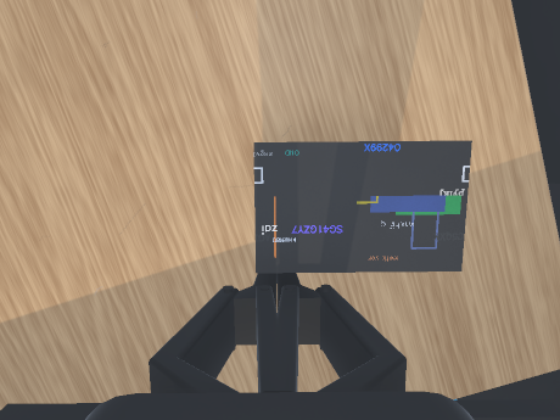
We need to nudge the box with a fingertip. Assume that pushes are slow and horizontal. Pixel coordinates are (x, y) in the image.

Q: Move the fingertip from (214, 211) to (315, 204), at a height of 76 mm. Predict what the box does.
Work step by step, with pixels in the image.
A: In the image, it goes mostly right.
The center of mass is at (338, 195). Projected to the push's height, it's at (349, 202).
The push's line passes through the center of mass.
Pushing right, through the center of mass, slides it with almost no turn.
Answer: It slides along with almost no turn.
